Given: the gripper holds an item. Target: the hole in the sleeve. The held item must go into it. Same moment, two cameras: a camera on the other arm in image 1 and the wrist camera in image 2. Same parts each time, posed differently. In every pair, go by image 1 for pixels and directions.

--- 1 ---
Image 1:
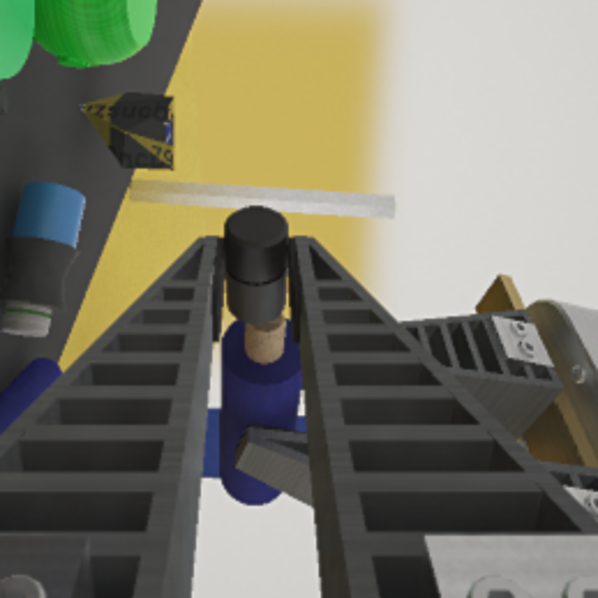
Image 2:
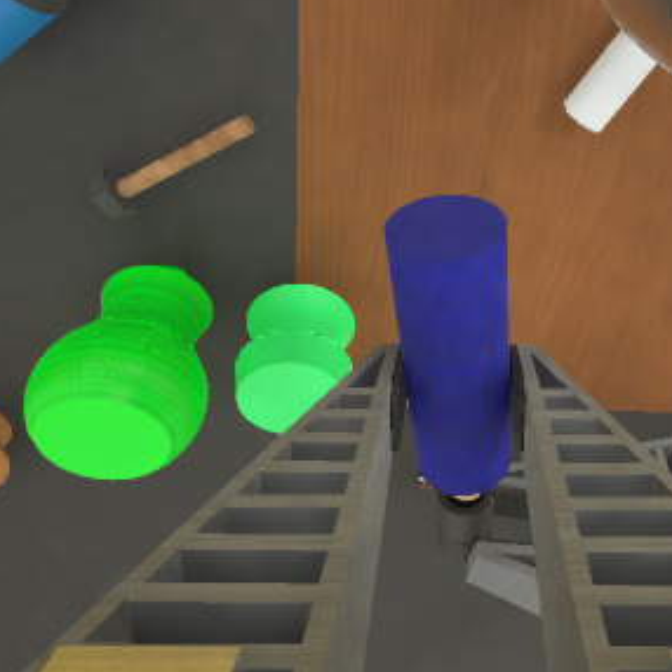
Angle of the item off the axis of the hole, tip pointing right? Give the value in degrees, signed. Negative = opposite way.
2
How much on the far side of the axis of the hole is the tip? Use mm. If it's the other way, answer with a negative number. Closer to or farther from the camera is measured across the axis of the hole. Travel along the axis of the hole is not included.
-0.1
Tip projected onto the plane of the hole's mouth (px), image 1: (266, 301)

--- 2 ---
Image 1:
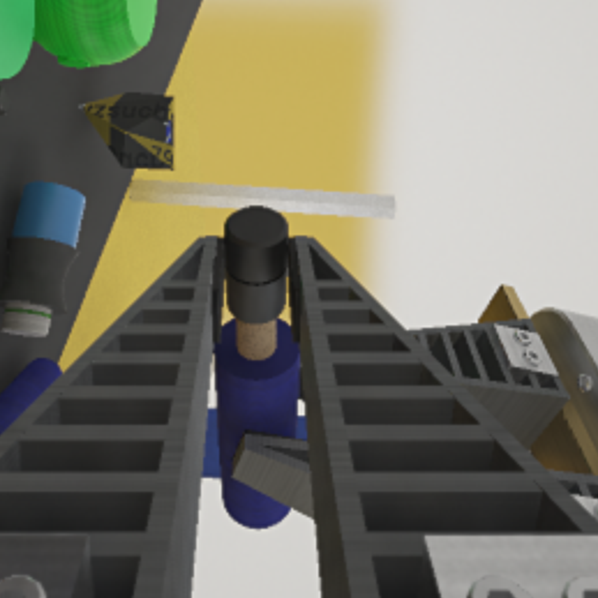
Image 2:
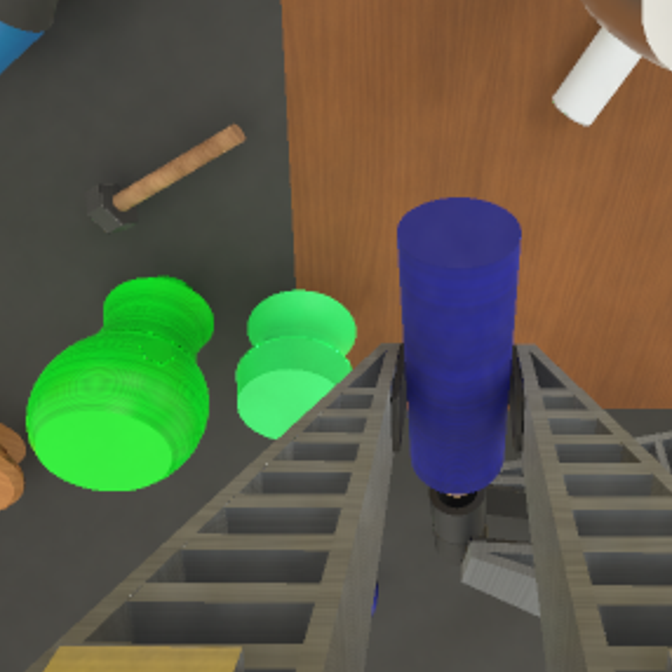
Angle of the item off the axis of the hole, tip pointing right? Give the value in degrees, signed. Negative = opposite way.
-1
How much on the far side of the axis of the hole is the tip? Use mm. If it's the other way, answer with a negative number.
-0.1
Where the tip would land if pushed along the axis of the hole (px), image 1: (256, 301)

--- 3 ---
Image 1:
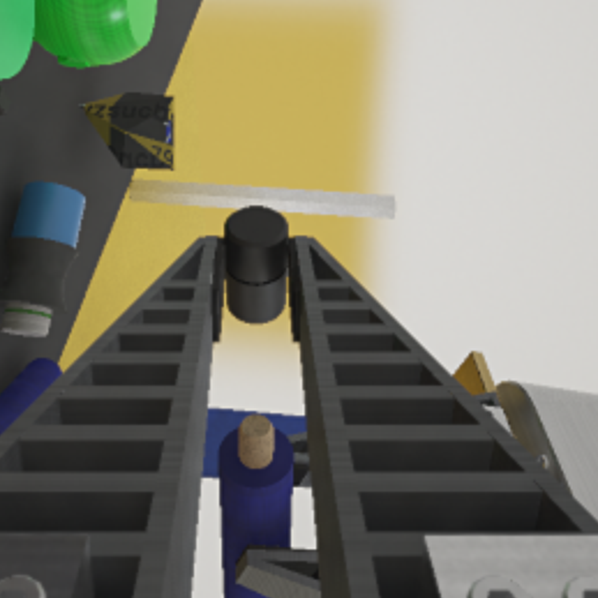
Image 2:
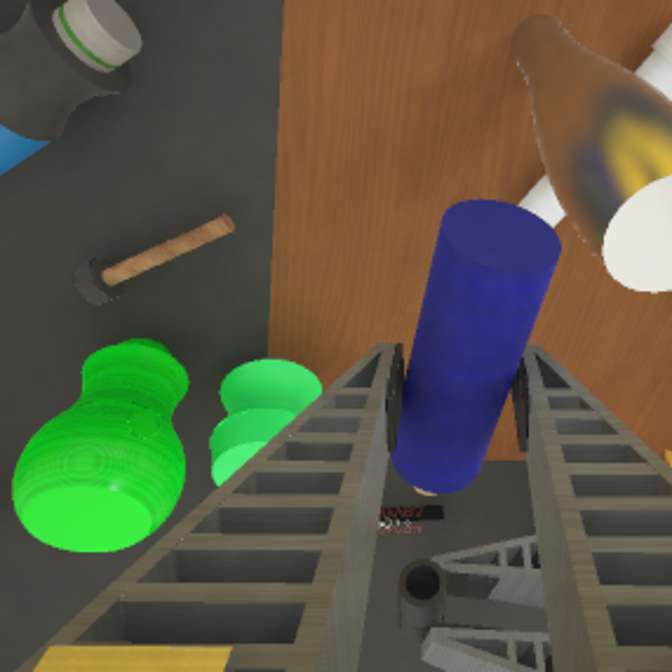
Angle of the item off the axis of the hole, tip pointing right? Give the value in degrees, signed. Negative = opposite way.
0
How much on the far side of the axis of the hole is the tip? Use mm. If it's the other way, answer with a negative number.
0.0
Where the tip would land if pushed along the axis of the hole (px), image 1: (256, 301)

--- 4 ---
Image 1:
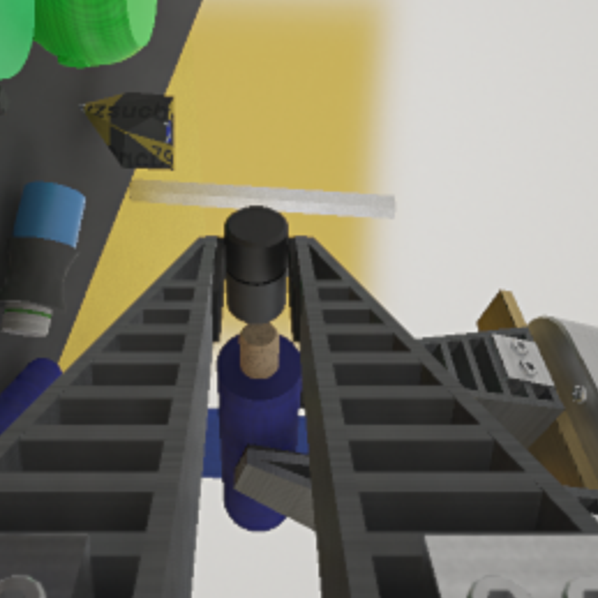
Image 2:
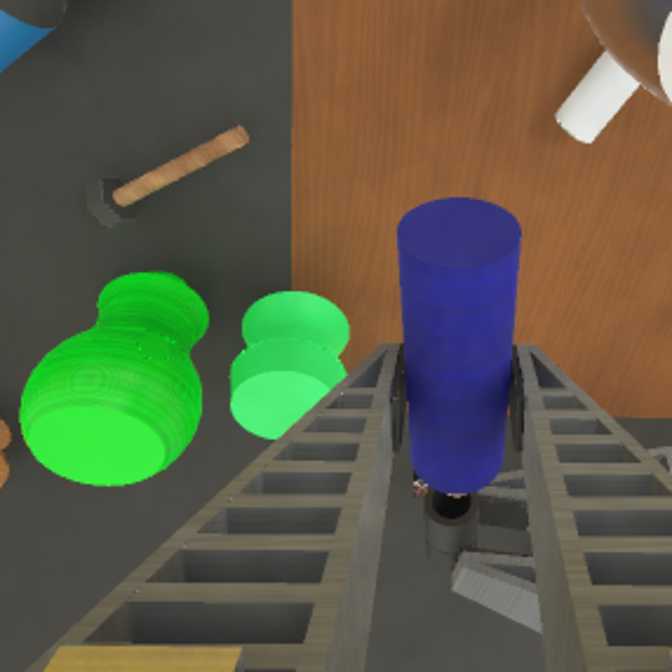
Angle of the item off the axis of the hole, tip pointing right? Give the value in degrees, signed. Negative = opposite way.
0
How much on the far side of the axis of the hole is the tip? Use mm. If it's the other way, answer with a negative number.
-1.3
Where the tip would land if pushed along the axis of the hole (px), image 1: (259, 305)
